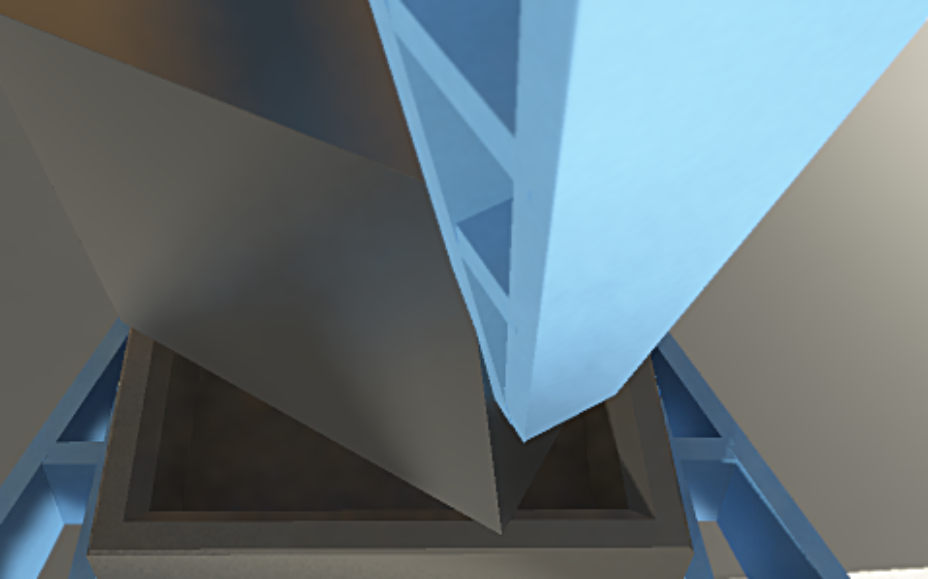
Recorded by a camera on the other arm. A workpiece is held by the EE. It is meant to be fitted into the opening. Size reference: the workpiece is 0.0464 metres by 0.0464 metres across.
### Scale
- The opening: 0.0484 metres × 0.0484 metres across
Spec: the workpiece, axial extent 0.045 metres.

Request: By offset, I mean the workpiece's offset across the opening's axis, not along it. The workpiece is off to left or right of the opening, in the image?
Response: Right
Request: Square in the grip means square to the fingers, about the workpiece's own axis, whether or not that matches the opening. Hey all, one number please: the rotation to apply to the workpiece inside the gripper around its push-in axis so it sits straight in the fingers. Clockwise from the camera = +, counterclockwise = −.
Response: 32°
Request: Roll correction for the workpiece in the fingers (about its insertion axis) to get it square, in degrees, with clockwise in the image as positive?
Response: 32°
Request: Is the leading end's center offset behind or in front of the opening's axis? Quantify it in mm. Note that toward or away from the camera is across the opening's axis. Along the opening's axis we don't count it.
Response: 0.2 mm in front
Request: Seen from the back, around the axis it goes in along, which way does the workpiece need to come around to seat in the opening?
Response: Counterclockwise
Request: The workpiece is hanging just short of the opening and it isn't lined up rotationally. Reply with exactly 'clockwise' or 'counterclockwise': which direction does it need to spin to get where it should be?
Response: counterclockwise
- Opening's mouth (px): [384, 299]
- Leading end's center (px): [415, 248]
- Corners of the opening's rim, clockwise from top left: [201, 150], [565, 146], [631, 499], [146, 502]
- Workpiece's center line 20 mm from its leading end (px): [392, 120]
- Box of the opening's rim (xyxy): [146, 146, 631, 502]
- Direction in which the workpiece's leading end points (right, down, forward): [0.14, 0.73, 0.67]
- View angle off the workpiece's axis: 38°
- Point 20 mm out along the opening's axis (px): [383, 185]
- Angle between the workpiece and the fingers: 0°
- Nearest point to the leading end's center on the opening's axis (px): [384, 246]
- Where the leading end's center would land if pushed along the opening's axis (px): [414, 301]
